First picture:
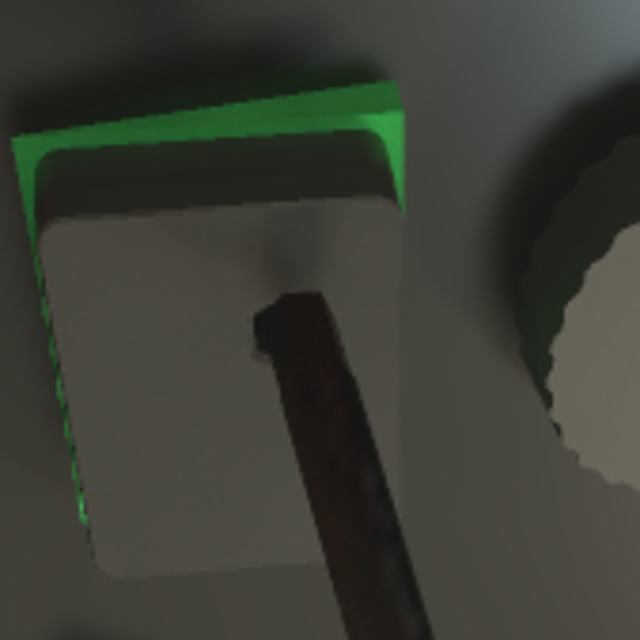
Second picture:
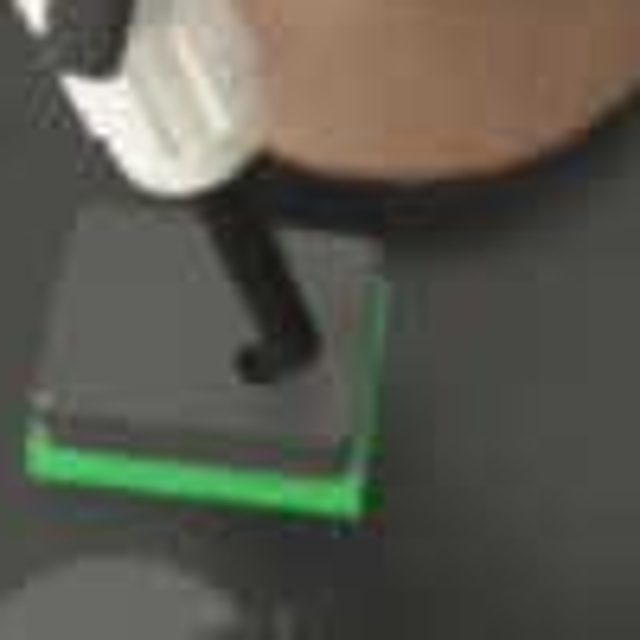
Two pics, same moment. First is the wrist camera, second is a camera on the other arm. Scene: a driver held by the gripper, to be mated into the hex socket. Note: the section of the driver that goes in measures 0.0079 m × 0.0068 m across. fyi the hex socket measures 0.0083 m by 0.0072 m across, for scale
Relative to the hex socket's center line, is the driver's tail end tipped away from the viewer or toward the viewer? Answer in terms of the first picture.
away
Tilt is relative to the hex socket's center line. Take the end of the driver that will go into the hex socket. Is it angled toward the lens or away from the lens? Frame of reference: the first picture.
Toward the lens
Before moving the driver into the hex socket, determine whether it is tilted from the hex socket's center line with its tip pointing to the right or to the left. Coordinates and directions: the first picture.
left
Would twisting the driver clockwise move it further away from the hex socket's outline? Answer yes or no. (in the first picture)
No
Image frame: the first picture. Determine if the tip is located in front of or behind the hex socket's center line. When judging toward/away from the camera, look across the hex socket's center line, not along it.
in front
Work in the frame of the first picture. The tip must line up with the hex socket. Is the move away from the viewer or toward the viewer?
away
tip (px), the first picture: (296, 314)
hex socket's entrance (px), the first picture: (289, 334)
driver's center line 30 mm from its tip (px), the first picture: (368, 562)
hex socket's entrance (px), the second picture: (262, 359)
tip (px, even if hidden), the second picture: (297, 350)
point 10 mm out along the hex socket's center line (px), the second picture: (261, 317)
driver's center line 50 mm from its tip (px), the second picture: (196, 139)
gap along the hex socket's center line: 4 mm
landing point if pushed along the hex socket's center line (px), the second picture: (297, 367)
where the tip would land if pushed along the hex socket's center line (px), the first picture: (292, 289)
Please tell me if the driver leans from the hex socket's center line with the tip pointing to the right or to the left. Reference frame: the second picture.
right
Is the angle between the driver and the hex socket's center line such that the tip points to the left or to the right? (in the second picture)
right
